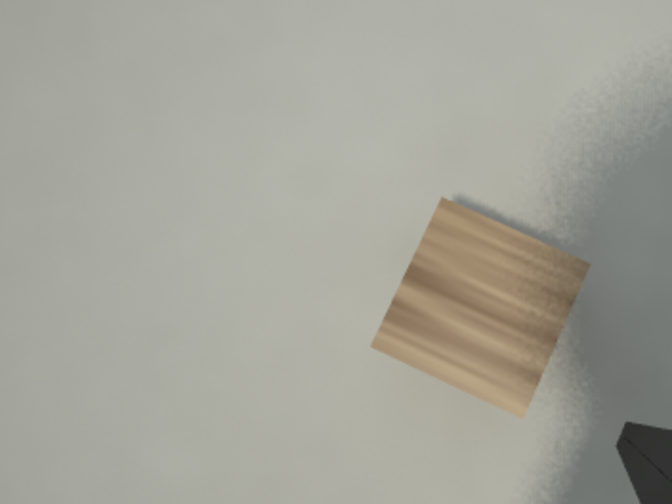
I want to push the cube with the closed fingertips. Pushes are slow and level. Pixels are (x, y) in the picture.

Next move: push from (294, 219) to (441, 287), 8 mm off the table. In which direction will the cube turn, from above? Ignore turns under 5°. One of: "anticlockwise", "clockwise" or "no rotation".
no rotation
